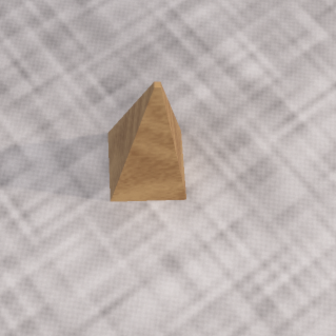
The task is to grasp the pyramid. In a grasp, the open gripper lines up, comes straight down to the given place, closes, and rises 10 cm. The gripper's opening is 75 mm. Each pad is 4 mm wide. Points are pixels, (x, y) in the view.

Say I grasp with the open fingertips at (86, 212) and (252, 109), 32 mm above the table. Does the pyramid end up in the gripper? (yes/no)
no
